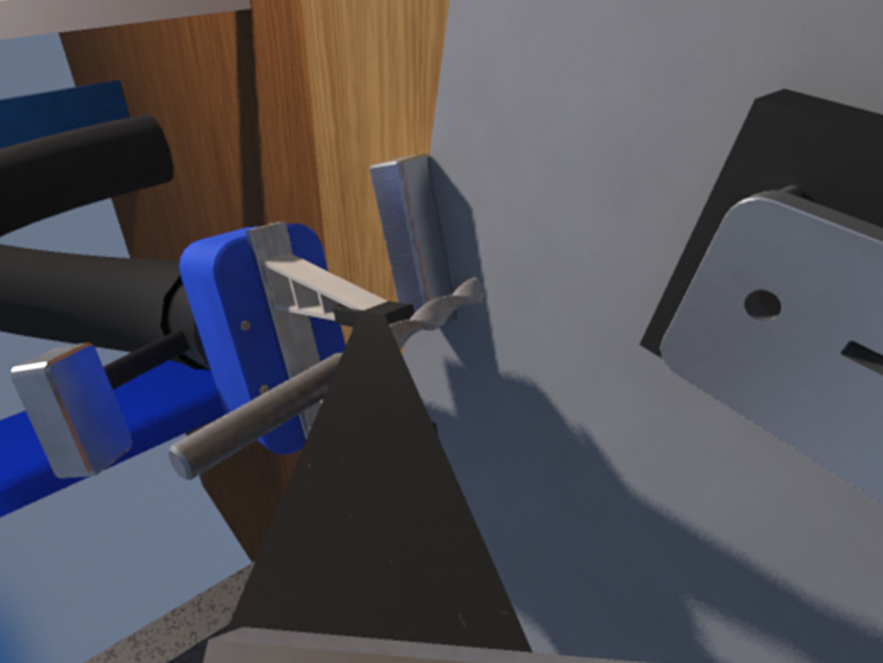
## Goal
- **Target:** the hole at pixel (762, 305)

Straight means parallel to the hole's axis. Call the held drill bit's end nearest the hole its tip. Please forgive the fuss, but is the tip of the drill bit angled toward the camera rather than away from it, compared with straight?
No
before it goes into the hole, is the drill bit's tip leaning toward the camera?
no
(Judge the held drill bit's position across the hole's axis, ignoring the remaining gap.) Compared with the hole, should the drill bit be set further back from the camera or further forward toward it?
Further forward
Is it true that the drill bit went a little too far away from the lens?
Yes
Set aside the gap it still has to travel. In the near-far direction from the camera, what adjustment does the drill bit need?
Move it nearer the camera.
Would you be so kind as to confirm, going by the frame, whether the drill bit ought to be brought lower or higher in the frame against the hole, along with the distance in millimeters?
Lower, 37 mm
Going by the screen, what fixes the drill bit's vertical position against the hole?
Bring it lower
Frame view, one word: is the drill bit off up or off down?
up
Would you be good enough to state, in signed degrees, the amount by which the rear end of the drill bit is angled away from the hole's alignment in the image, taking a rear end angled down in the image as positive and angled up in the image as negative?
+6°
